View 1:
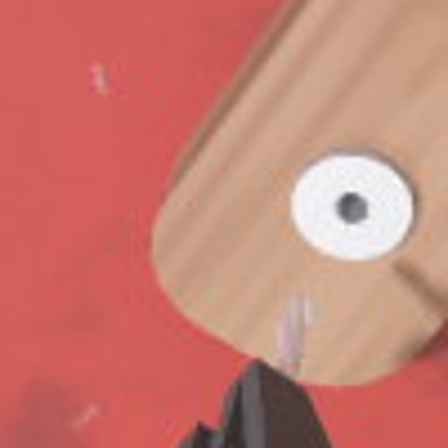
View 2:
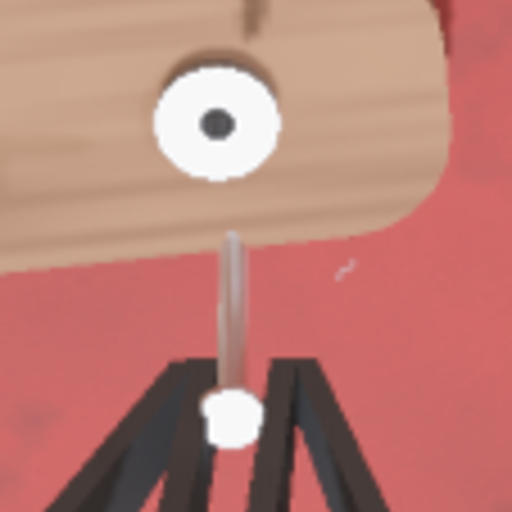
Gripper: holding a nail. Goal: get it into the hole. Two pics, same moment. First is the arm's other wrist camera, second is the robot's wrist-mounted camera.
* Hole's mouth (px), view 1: (352, 208)
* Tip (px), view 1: (301, 291)
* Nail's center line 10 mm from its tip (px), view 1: (287, 362)
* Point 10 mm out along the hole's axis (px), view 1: (341, 269)
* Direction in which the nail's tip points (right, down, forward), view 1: [0.05, -0.48, 0.87]
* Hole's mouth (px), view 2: (217, 124)
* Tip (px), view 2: (233, 231)
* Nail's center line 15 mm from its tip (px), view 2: (231, 329)
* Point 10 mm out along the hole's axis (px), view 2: (215, 177)
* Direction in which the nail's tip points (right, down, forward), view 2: [-0.08, -0.42, 0.90]
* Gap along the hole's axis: 14.3 mm
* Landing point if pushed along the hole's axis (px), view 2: (234, 151)
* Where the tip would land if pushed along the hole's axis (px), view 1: (318, 201)
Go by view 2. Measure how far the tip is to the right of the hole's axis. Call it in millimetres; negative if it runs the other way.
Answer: 1.5
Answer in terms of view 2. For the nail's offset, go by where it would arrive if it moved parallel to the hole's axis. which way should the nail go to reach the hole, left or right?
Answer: left
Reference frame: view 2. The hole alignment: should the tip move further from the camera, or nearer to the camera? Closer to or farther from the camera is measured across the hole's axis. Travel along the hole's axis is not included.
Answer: Nearer
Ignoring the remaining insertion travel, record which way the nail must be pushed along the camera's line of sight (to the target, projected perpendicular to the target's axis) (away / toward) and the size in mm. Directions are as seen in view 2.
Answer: Toward, 2.6 mm
